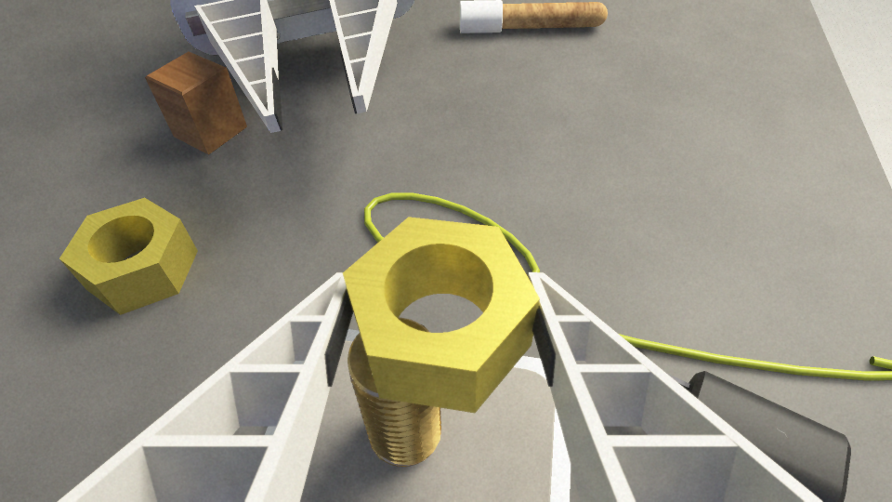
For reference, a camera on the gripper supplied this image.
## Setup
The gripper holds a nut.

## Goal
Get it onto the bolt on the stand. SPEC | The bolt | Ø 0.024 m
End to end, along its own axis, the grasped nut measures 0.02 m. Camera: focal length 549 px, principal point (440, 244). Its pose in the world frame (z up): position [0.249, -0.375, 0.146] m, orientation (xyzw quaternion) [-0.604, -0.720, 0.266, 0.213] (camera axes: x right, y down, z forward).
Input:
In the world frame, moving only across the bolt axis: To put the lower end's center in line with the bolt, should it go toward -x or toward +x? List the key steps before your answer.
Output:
Move to the right ≈ -12.7 mm, along [-0.29, 0.96, 0.00]
Move further from the camera ≈ -1.6 mm, along [-0.96, -0.29, 0.00]
x: -12.7 × -0.29 + -1.6 × -0.96 = 5.2 mm
=> +x
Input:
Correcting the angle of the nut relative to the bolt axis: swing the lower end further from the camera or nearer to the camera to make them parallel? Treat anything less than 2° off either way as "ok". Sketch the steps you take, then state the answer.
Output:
If it were straight, the nut would be seen about 31° from end-on
It's seen about 31° from end-on
Its top leans 31 - 31 = 0°
=> ok
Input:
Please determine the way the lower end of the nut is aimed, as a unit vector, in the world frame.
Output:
[0.00, 0.02, -1.00]
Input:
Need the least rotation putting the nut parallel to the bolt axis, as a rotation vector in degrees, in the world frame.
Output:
[-1, 0, 0]
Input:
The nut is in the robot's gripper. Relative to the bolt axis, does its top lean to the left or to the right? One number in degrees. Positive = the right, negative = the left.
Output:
-1
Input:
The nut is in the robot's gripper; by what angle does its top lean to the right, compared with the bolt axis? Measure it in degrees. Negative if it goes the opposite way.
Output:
-1
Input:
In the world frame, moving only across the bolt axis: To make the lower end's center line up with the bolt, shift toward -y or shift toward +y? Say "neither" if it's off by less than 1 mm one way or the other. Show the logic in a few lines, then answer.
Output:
Move to the right ≈ -12.7 mm, along [-0.29, 0.96, 0.00]
Move further from the camera ≈ -1.6 mm, along [-0.96, -0.29, 0.00]
y: -12.7 × 0.96 + -1.6 × -0.29 = -11.7 mm
=> -y
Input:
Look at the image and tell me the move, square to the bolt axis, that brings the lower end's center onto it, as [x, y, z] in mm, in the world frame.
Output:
[5.2, -11.7, 0.0]
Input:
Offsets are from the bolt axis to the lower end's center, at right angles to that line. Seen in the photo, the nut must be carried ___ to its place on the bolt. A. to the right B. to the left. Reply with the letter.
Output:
B
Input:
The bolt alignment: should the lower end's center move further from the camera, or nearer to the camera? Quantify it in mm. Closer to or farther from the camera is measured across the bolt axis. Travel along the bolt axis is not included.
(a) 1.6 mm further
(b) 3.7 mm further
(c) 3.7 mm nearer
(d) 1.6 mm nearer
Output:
d
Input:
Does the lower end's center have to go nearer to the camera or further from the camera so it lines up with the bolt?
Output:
nearer
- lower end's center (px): (441, 333)
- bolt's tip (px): (392, 354)
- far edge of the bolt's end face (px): (390, 318)
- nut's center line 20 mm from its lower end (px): (438, 286)
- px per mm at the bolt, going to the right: 4.0
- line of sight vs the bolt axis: 29°
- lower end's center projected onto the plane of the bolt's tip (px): (442, 343)
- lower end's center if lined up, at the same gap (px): (391, 344)
